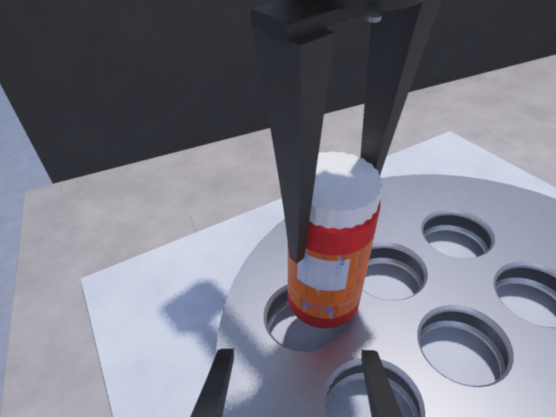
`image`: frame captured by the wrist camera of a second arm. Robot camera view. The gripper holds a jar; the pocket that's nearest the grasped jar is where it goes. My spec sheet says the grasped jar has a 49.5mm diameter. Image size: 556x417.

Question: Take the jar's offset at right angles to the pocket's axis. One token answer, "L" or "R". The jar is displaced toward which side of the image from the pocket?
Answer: R
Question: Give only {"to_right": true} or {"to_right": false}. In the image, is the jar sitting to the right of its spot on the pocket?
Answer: {"to_right": true}
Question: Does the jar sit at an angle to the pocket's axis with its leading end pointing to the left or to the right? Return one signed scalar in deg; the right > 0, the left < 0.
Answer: -4
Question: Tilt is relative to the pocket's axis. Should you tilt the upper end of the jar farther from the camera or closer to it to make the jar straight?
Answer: farther
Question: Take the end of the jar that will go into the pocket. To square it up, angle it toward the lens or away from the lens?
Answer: Toward the lens
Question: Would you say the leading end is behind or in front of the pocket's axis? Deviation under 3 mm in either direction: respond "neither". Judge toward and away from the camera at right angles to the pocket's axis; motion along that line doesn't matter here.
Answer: behind
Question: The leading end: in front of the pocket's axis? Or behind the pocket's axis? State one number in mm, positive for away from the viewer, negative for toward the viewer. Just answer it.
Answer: 8
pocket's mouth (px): (305, 313)
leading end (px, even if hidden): (323, 297)
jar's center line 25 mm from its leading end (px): (325, 275)
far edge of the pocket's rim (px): (305, 282)
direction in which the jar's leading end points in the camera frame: [-0.02, 0.72, 0.69]
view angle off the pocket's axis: 36°
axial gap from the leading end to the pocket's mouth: 7 mm
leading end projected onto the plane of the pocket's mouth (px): (323, 303)
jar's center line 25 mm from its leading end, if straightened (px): (323, 273)
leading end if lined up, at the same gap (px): (305, 306)
